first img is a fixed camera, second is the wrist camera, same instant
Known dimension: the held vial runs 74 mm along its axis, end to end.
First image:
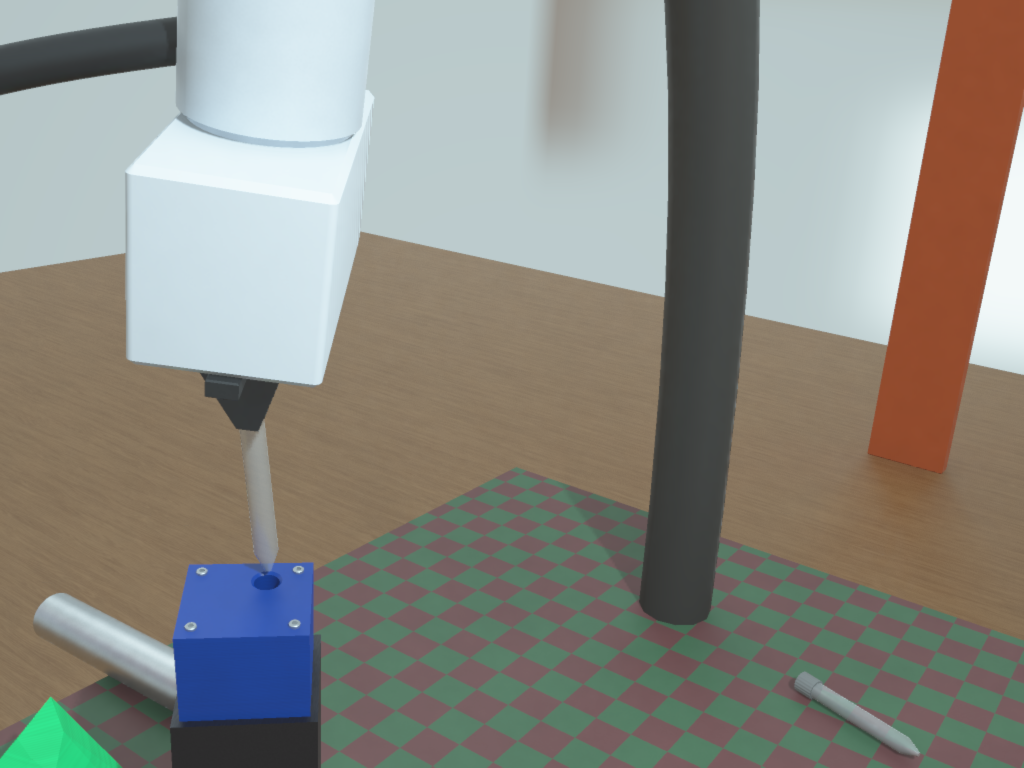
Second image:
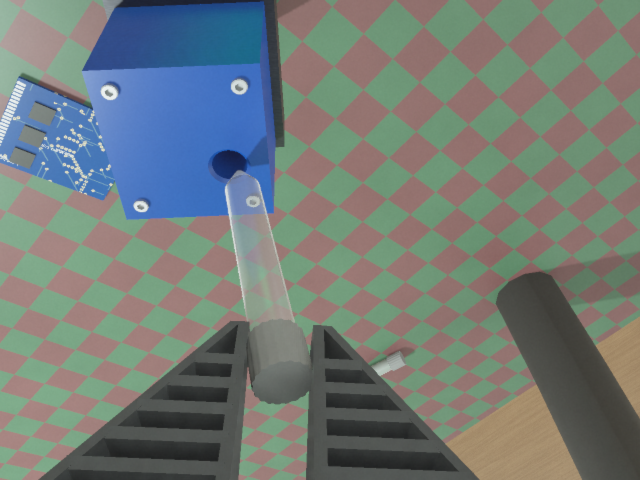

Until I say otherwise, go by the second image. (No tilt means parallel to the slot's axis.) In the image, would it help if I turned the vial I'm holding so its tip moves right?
Yes
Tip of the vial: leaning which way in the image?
Left
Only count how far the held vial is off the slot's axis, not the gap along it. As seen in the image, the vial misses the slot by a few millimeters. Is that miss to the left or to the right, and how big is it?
To the right, 3 mm
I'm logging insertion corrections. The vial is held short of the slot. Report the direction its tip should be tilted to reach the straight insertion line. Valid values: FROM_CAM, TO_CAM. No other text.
TO_CAM
